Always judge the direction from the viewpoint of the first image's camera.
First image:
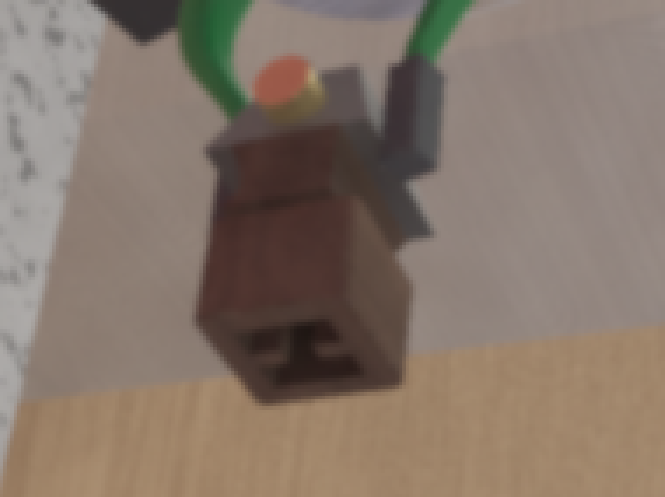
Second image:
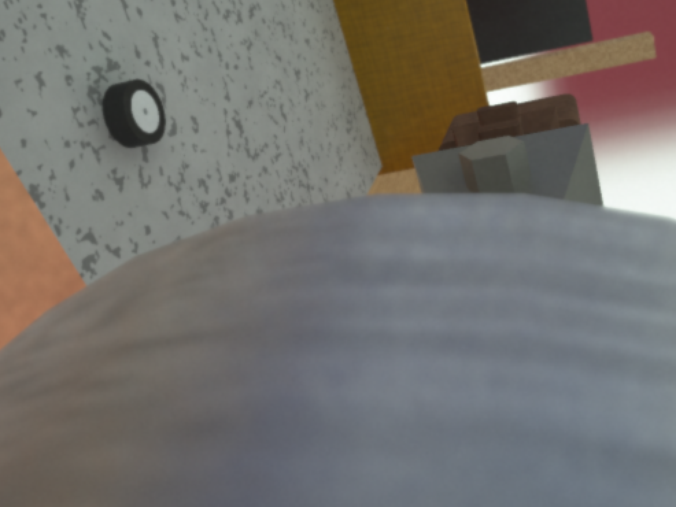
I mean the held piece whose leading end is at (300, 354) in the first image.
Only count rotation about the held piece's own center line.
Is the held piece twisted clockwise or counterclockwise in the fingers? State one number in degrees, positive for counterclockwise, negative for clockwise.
-16
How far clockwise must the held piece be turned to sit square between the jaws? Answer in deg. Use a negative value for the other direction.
-16
